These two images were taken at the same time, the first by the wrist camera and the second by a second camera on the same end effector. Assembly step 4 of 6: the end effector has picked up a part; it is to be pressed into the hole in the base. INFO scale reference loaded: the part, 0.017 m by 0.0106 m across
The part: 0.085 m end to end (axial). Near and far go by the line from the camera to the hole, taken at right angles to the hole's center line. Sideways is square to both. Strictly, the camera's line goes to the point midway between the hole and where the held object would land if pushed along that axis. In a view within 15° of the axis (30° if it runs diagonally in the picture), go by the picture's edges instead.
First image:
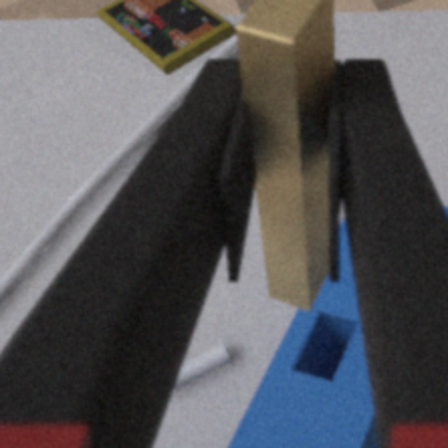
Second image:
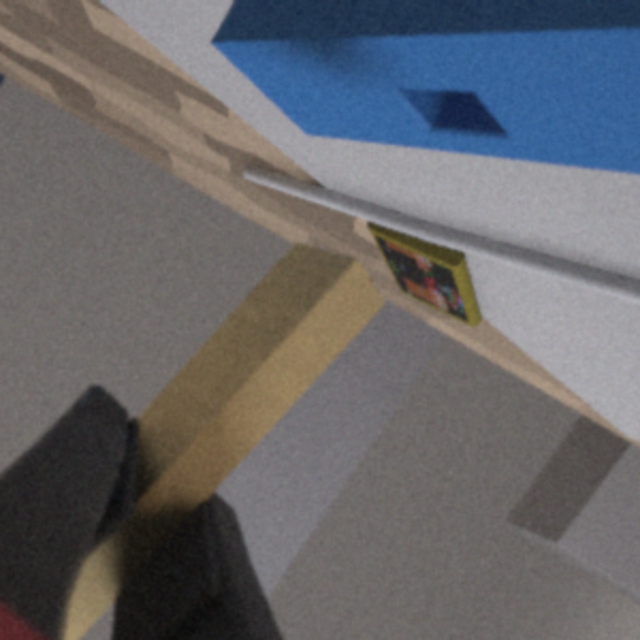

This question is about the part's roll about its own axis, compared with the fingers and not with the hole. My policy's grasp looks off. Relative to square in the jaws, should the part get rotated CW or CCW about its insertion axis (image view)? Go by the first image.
CCW
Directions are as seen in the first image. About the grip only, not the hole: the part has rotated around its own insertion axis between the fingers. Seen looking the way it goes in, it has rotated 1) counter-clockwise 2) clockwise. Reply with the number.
2
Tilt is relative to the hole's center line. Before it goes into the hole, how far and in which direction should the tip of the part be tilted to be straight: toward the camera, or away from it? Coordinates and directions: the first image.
9° toward the camera
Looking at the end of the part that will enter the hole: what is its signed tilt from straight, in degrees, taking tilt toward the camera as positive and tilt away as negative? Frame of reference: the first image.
-9°
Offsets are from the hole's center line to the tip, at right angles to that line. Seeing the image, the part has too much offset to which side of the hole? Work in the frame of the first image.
The right
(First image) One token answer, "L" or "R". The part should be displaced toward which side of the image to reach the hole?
L
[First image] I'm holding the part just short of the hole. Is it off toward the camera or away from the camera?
It's off toward the camera.
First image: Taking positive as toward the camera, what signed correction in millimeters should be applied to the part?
-1 mm
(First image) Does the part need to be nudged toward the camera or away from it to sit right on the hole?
Away from it
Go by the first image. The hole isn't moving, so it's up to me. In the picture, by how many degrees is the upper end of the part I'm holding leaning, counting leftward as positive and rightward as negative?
-9°
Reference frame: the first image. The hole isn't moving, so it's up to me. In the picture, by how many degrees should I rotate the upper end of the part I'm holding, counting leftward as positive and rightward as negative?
9°
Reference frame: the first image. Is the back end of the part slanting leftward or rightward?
It slants rightward.
